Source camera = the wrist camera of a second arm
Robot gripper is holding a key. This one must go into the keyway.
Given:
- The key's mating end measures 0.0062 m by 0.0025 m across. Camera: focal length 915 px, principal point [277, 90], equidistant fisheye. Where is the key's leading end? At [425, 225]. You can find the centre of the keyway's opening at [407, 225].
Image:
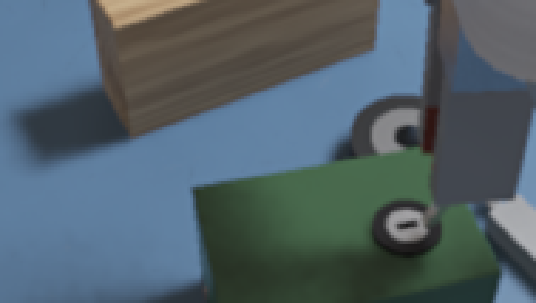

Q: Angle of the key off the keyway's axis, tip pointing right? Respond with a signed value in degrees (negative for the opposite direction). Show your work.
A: Tip at [425, 225]
10 mm back along its center line: [439, 206]
If it were straight, that would be at [428, 201]
The difference has a component of 11.0 px right
At about 3.58 px/mm, that's 11.0 / 3.58 = 3.1 mm
Its rear end leans asin(3.1 / 10) = 18° that way, so its tip points left
Answer: -18

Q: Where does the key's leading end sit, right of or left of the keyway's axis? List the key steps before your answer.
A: Tip at [425, 225], keyway at [407, 225]
Gap along the axis ≈ 3.4 mm
Pushed straight in, it lands at [424, 232]
Its miss has a component of 17.9 px right
Scale that way ≈ 3.44 px/mm
Offset = 17.9 / 3.44 = 5.2 mm
Answer: right

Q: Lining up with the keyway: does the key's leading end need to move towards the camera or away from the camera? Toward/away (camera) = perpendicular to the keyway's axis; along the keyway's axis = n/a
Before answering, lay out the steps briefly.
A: Tip at [425, 225], keyway at [407, 225]
Gap along the axis ≈ 3.4 mm
Pushed straight in, it lands at [424, 232]
Its miss has a component of 5.5 px towards the camera
Scale that way ≈ 2.56 px/mm
Offset = 5.5 / 2.56 = 2.1 mm
Answer: away
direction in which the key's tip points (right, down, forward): [-0.26, 0.63, 0.73]
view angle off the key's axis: 40°
